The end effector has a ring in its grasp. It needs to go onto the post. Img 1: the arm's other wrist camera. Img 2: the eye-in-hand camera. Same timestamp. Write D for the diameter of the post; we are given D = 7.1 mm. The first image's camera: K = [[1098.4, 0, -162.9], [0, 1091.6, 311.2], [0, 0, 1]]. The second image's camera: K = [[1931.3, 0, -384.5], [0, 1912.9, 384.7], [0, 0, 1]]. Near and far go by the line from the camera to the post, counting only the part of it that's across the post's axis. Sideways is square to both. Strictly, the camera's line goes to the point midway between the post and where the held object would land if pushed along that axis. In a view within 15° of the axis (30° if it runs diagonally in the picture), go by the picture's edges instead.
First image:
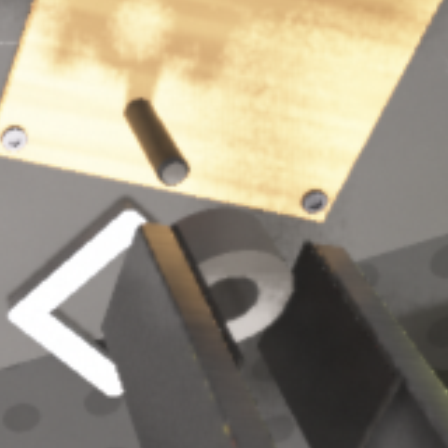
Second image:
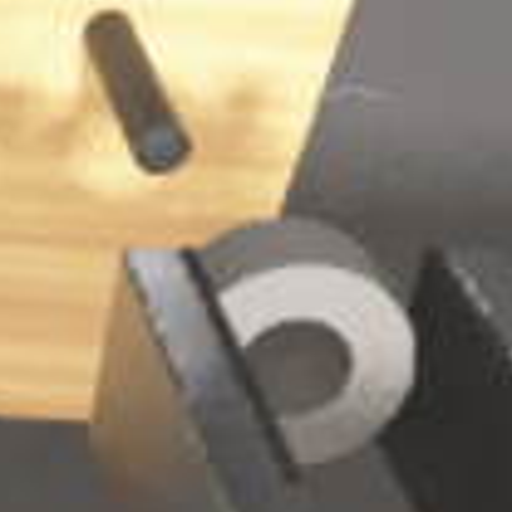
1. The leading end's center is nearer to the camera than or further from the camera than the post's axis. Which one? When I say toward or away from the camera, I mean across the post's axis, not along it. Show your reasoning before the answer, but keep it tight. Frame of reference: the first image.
The first image: leading end at (204, 255), post at (174, 173)
The second image: leading end at (270, 315), post at (163, 154)
Let g be the gap along the axis, d the offset away from the first image's camera, and s the offset to the right in the first image
s ≈ -2.7 mm
In the first image it looks 16.1 mm out along the axis: 0.52 g + 0.86 d + 0.01 s = 16.1
In the second image it looks 20.4 mm out along the axis: 0.55 g - 0.81 d + 0.18 s = 20.4
Solving: g = 34.7 mm, d = -2.2 mm
Final answer: Nearer

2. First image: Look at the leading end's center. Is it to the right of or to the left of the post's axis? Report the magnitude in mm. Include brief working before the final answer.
Leading end at (204, 255), post at (174, 173)
Gap along the axis ≈ 34.7 mm
Pushed straight on, it lands at (158, 172)
Its miss has a component of 13.4 px to the left
Scale that way ≈ 4.95 px/mm
Offset = 13.4 / 4.95 = 2.7 mm
Final answer: 2.7 mm left

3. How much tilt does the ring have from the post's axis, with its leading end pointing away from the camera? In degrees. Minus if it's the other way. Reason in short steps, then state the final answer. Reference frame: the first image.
If it were straight, the ring would be seen about 35° from end-on
It's seen about 46° from end-on
Its rear end leans 46 - 35 = 11° further from the camera, so its leading end points nearer to the camera
Final answer: -11
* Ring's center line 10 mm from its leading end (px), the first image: (222, 291)
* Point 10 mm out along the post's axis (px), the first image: (187, 195)
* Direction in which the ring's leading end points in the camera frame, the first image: [-0.08, -0.68, 0.73]
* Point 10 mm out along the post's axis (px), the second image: (183, 197)
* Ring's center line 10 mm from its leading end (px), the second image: (289, 357)
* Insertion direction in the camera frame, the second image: [0.00, -0.60, 0.80]
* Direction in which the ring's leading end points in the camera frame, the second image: [0.10, -0.47, 0.88]
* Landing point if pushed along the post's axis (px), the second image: (192, 153)

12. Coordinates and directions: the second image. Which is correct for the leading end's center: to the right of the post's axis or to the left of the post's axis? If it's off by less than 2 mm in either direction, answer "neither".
Right

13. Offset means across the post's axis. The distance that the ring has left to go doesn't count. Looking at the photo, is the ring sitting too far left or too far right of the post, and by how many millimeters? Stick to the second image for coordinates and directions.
Too far right, 3.1 mm
